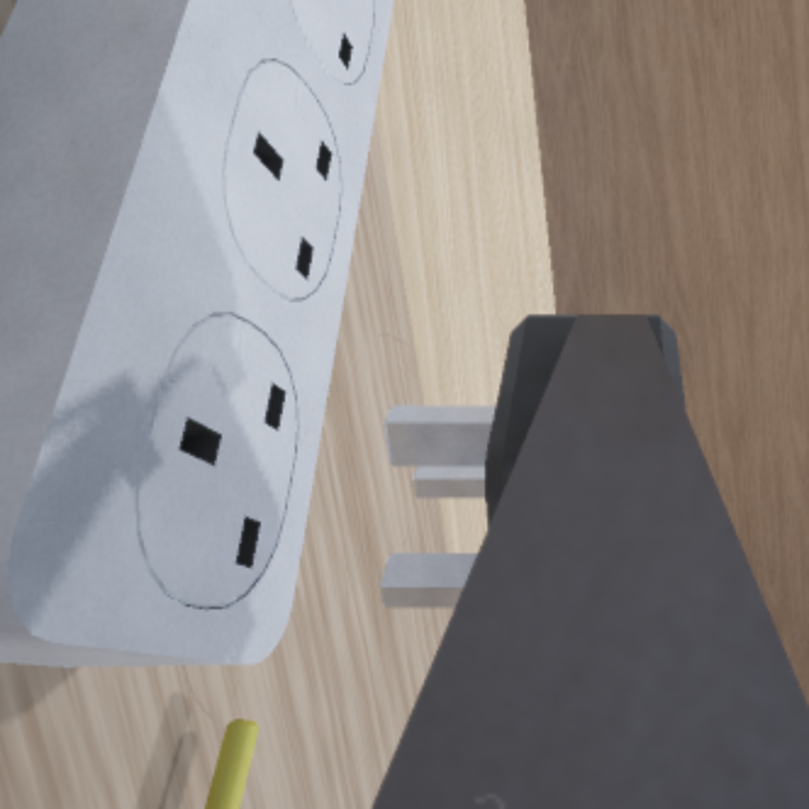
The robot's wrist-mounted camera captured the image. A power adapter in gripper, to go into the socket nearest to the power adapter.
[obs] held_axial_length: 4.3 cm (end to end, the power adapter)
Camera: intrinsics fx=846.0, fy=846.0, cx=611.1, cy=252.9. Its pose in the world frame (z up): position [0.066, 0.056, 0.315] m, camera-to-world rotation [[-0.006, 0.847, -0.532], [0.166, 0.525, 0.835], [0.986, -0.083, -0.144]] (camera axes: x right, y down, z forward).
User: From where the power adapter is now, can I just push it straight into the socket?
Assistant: No. Tilt the power adapter's rear end 3° up in the image and 9° towards the camera, pivoting on its tip. Roll it 35° counterclockwise, as seen from its rear end. Shift the power adapter 0.004 m up in the image and 0.003 m towards the camera. Then push it straight in.
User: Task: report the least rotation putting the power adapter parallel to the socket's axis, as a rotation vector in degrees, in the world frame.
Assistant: [10, 0, 0]
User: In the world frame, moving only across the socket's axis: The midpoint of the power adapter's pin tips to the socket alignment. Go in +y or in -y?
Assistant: -y
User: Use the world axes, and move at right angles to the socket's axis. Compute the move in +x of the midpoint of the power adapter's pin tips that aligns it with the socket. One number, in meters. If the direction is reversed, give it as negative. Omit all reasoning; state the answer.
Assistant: -0.003
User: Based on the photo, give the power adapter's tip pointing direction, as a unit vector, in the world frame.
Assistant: [0.01, -0.17, -0.99]
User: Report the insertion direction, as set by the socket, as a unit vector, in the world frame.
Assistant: [0.00, 0.00, -1.00]
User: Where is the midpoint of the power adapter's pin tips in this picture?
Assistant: (395, 476)
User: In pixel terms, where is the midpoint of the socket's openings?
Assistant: (230, 456)
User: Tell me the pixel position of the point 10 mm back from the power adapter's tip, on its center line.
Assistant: (461, 476)
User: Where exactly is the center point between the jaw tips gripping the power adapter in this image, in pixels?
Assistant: (611, 440)
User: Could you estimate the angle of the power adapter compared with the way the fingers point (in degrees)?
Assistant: 90
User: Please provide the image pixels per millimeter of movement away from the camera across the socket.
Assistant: 3.9
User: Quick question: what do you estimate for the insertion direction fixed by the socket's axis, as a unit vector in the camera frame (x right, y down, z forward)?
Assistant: [-0.99, 0.08, 0.14]
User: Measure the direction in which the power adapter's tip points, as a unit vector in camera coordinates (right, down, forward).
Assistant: [-1.00, 0.00, 0.00]
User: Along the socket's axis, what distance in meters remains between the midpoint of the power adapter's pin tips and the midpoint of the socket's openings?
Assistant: 0.025 m
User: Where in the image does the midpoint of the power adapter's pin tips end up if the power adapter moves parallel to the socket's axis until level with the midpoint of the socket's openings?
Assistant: (239, 483)
